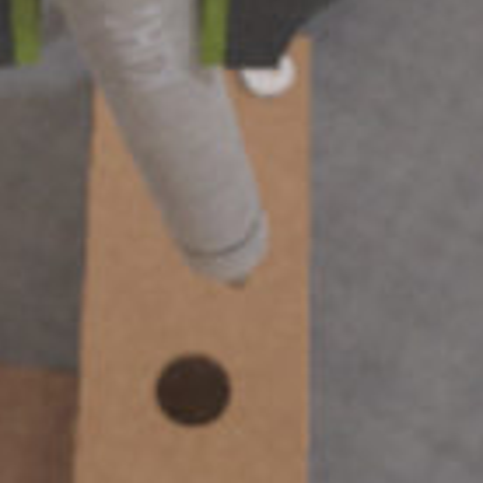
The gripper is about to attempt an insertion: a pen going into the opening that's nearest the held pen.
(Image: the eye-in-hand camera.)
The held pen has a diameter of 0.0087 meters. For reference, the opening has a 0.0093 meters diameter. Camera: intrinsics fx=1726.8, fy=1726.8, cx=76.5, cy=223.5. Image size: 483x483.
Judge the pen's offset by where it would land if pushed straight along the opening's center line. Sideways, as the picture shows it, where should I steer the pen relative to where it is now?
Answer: Further left
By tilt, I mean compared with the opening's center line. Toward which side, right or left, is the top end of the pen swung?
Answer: left
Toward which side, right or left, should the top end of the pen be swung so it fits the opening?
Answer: right
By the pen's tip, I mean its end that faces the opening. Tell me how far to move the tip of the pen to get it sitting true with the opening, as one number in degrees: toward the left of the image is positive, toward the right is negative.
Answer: 7°
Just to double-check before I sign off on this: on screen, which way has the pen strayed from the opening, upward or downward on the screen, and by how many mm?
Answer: Upward, 3.3 mm
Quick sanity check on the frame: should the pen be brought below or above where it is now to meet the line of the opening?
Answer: Below
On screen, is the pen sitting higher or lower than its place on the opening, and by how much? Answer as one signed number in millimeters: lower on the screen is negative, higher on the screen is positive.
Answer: +3.3 mm
